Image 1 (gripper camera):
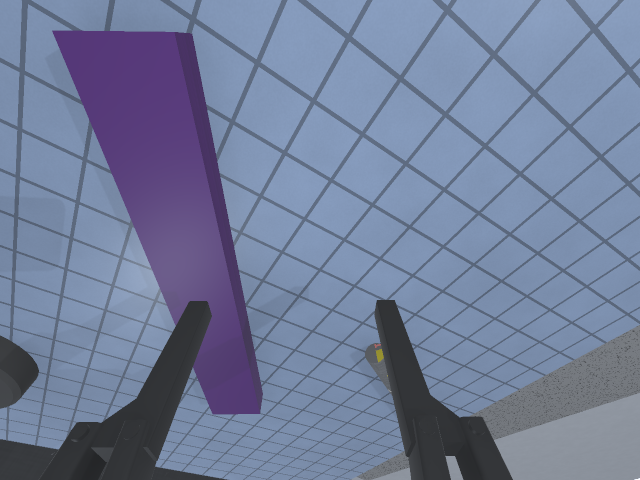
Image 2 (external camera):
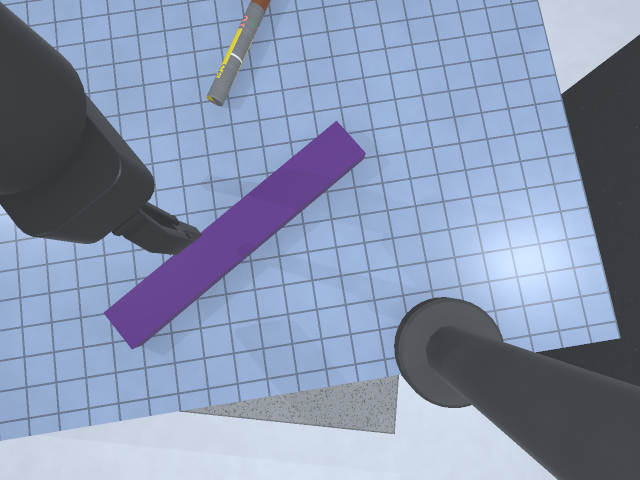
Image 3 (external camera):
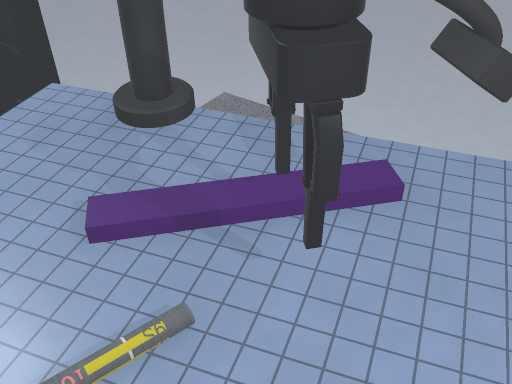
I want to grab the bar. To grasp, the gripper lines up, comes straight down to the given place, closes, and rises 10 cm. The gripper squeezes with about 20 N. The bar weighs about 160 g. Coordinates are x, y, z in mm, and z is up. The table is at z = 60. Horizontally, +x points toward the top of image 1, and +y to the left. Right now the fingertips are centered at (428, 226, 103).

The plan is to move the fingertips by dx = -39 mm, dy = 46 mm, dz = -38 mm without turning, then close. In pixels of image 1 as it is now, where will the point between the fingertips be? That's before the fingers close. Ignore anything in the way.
(229, 306)

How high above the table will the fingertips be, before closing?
4 mm

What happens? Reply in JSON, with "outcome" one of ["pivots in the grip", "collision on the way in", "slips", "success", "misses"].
{"outcome": "success"}

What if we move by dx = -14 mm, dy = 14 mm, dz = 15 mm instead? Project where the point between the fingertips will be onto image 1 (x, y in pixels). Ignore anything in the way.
(262, 356)

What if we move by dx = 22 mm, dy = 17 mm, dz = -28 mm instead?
(260, 237)

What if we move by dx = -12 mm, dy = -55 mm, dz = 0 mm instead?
(407, 323)
